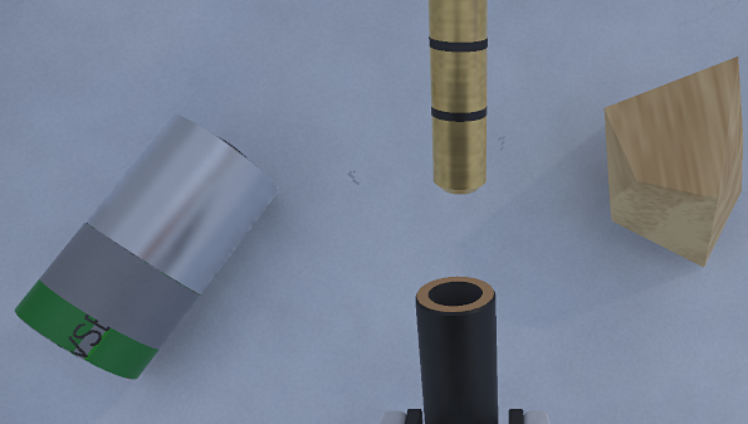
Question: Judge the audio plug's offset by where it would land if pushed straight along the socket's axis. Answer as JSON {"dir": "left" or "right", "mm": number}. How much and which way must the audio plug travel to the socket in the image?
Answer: {"dir": "left", "mm": 1}

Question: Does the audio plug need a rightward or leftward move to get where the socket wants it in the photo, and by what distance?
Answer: Leftward, 1 mm

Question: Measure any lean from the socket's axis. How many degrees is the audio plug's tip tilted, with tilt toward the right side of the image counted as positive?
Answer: -2°

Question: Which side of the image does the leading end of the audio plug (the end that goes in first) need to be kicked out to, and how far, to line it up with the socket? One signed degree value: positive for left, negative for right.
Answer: -2°

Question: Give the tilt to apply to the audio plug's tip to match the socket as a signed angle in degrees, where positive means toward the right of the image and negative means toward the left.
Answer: +2°

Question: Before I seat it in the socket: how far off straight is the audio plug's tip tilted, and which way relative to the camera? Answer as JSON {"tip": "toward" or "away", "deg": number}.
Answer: {"tip": "away", "deg": 2}

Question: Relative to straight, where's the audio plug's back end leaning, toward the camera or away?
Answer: It's leaning toward the camera.
